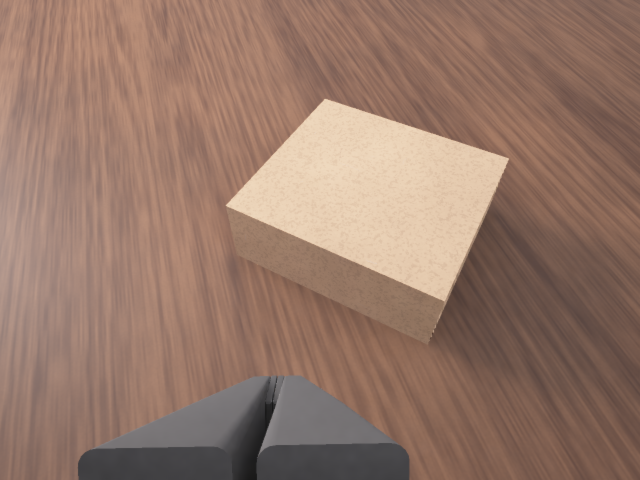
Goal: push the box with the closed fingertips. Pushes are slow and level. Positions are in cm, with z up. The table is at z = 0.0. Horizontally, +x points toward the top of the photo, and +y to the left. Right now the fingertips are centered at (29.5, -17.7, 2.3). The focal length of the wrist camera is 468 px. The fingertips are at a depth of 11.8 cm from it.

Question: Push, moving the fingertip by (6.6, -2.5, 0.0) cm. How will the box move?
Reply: It slides along with almost no turn.

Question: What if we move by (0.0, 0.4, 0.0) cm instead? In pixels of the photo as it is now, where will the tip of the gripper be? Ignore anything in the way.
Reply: (261, 405)
